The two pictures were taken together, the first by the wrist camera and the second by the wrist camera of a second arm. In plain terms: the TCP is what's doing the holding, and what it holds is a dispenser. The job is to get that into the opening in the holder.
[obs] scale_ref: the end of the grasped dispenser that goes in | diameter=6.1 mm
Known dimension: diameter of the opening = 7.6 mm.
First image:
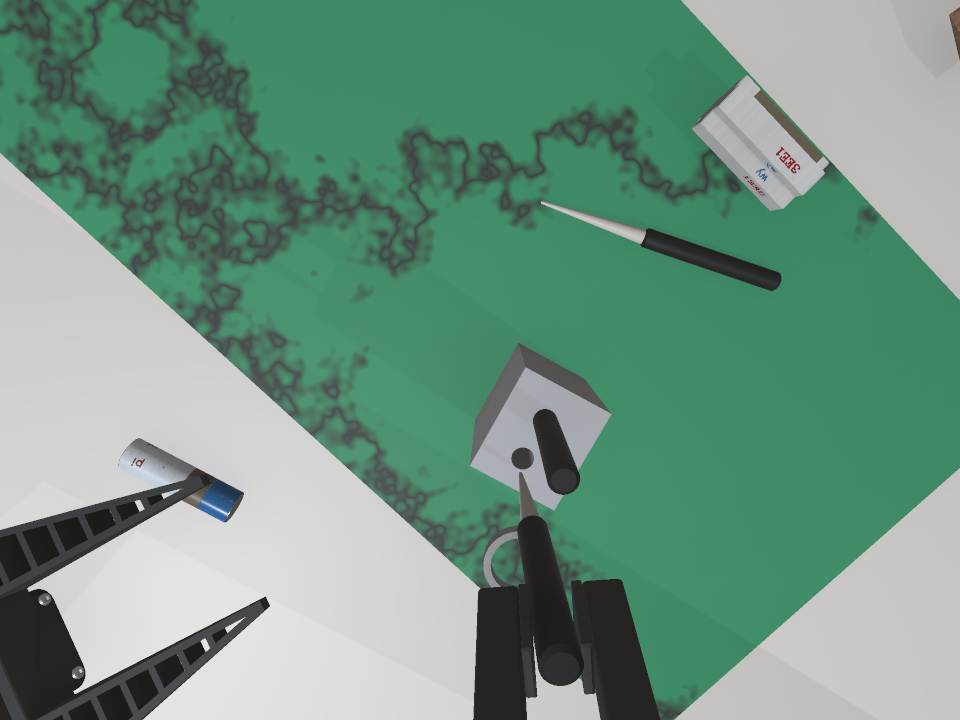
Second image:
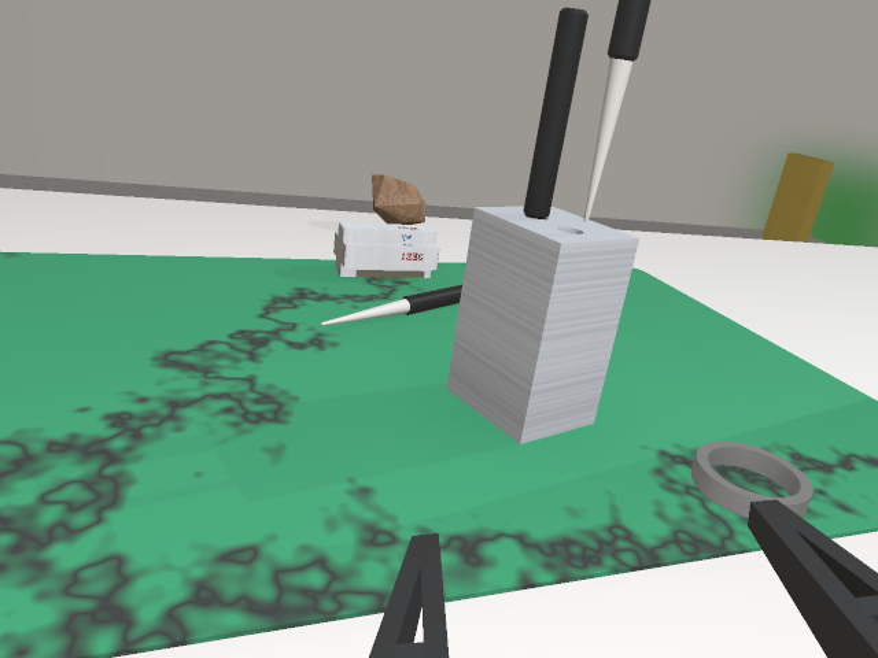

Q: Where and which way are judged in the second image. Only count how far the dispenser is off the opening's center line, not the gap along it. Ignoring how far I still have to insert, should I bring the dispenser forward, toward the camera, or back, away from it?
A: I should bring it back.

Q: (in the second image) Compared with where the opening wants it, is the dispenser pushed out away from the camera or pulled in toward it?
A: Pulled in

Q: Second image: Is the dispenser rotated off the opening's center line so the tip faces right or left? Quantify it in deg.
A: left, 0.3 degrees

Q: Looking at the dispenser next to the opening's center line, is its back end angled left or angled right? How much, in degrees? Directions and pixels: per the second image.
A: right, 0.3 degrees

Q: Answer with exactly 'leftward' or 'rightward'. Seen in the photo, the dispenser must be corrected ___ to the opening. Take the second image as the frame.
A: leftward

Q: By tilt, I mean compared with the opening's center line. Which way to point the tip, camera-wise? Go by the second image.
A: Away from the camera.

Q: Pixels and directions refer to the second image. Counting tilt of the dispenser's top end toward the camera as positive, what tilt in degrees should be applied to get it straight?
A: 1.6°
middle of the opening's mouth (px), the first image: [522, 458]
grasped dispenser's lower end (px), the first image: [520, 473]
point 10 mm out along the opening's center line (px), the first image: [524, 468]
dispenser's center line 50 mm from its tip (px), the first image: [534, 539]
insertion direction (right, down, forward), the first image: [0.01, -0.15, 0.99]
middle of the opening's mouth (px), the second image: [570, 230]
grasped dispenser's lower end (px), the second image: [585, 221]
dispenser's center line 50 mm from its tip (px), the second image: [627, 33]
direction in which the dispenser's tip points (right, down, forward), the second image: [-0.14, 0.93, 0.35]
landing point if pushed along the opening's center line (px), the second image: [583, 234]
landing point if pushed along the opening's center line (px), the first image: [520, 470]
